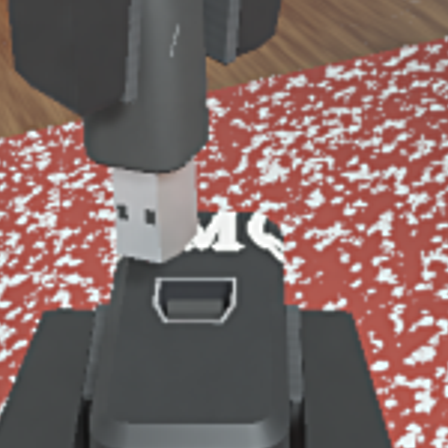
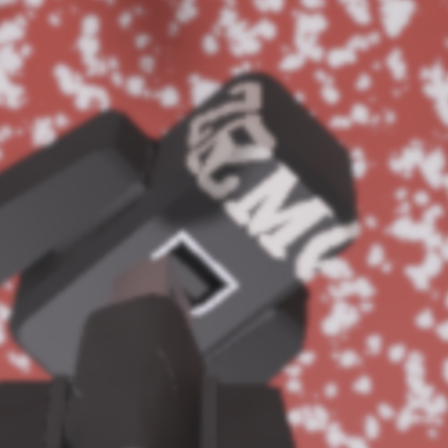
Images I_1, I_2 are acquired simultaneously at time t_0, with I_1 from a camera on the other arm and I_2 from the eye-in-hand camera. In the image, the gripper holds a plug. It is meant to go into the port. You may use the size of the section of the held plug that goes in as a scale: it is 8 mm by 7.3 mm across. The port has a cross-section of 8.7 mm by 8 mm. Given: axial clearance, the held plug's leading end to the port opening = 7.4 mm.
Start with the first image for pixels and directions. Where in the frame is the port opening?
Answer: (194, 299)

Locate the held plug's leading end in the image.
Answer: (153, 244)

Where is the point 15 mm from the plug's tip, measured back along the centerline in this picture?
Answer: (146, 124)

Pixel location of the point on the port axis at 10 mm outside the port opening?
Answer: (194, 224)

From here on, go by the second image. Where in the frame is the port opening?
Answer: (183, 280)

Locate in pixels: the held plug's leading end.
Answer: (151, 290)

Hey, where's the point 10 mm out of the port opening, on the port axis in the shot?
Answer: (178, 329)

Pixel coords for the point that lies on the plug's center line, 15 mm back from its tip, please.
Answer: (142, 363)

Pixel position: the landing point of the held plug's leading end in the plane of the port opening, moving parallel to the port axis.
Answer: (155, 255)

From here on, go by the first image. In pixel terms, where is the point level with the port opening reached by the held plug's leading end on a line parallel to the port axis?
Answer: (155, 300)

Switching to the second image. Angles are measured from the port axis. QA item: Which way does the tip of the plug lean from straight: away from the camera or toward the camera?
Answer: The tip leans 4° away from the camera.

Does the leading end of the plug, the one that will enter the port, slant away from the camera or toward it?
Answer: away

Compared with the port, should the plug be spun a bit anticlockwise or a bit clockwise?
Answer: anticlockwise

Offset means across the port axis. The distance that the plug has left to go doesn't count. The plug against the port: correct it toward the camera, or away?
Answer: away

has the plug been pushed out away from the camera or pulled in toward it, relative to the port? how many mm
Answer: pulled in toward the camera, 2.9 mm

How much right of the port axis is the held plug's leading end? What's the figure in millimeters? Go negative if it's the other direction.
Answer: -3.6

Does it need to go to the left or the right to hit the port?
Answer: right
